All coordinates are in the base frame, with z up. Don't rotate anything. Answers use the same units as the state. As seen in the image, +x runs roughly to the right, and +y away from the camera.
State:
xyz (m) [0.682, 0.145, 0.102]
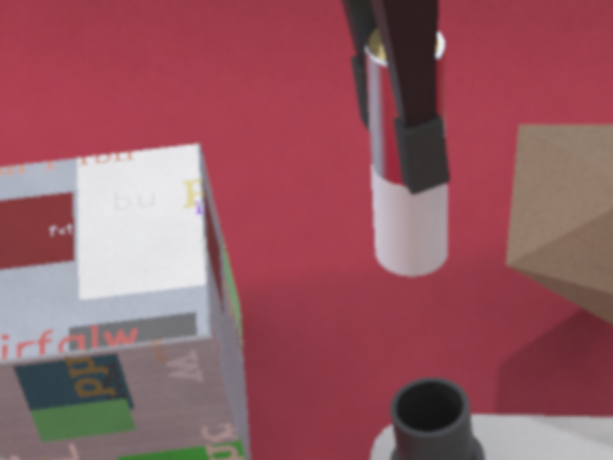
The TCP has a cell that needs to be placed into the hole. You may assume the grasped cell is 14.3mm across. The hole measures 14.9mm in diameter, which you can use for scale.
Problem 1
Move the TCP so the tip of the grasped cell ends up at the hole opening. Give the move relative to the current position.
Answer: [-0.001, 0.000, -0.045]
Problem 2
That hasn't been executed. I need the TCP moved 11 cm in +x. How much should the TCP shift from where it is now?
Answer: [0.110, 0.000, 0.000]
